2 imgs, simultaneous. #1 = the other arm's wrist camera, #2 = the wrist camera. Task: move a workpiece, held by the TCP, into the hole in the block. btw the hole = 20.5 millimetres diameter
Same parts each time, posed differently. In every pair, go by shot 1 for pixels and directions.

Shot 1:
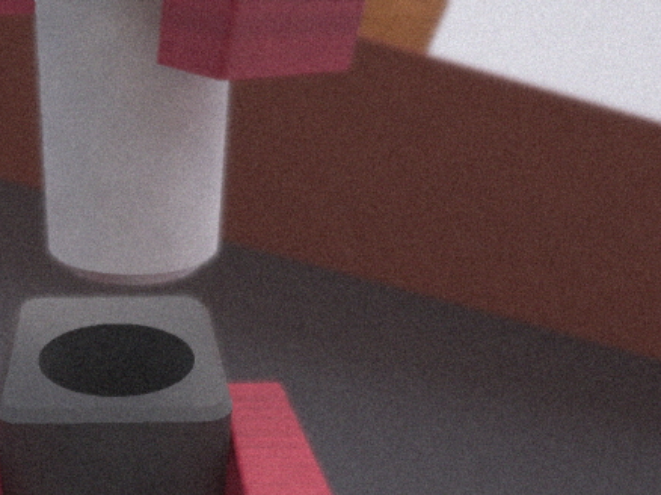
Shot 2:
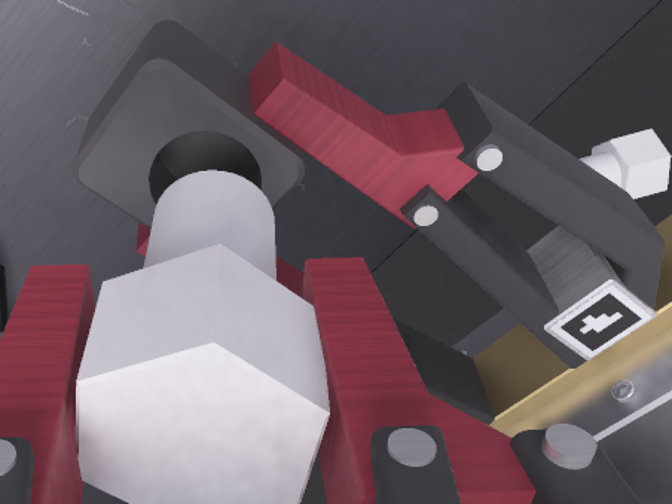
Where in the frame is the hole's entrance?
x=116, y=357
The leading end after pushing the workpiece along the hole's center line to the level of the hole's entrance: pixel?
x=132, y=360

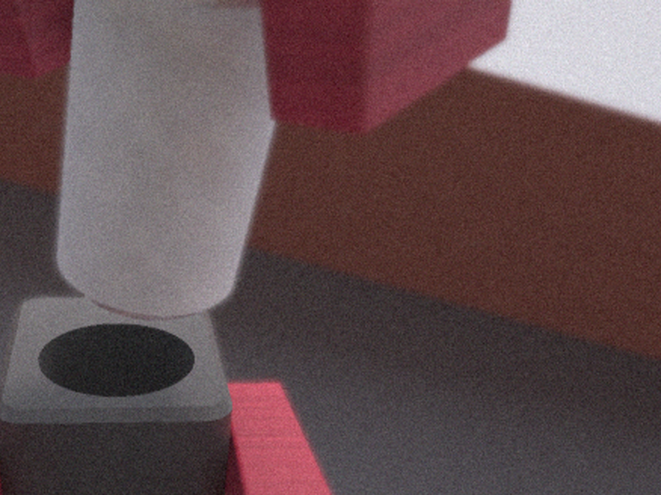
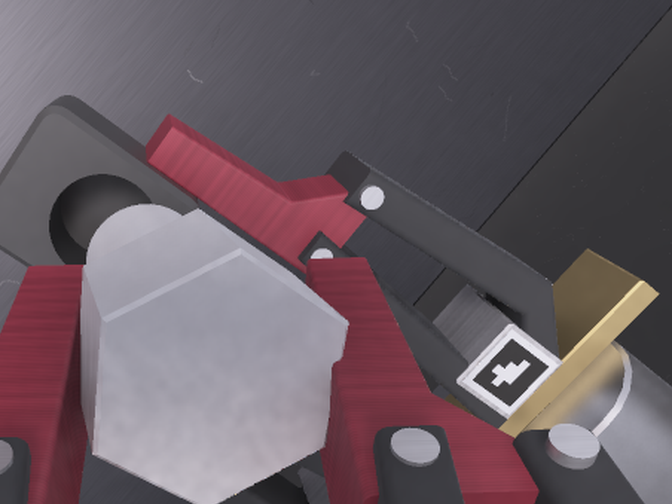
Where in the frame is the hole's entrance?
x=116, y=357
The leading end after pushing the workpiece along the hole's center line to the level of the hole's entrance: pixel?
x=142, y=383

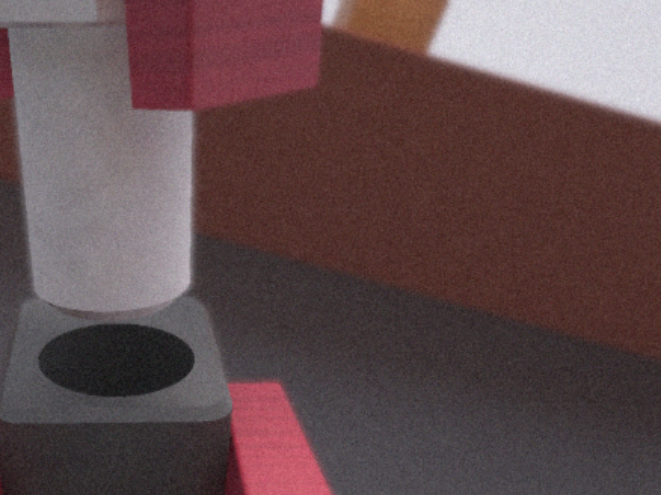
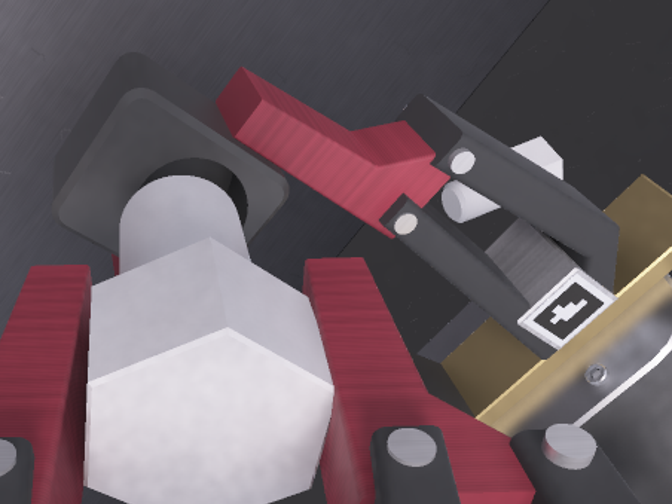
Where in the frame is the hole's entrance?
x=116, y=357
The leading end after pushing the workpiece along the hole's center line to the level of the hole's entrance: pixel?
x=112, y=345

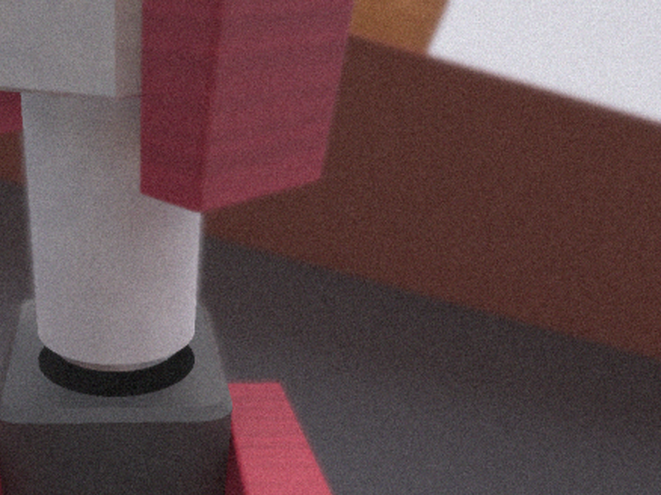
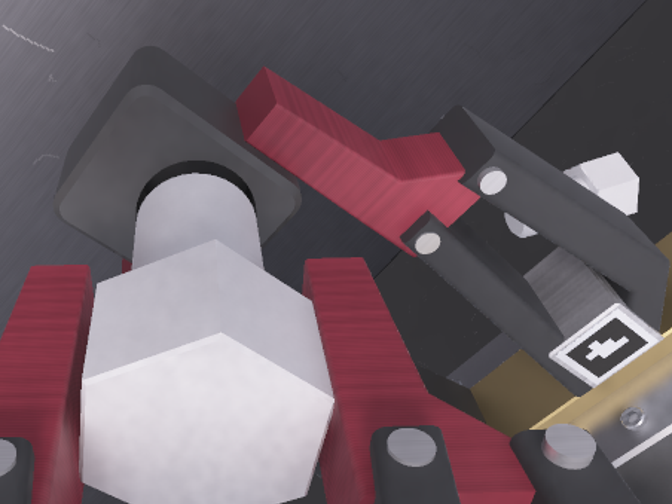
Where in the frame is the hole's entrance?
x=116, y=357
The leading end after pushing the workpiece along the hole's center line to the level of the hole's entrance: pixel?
x=116, y=357
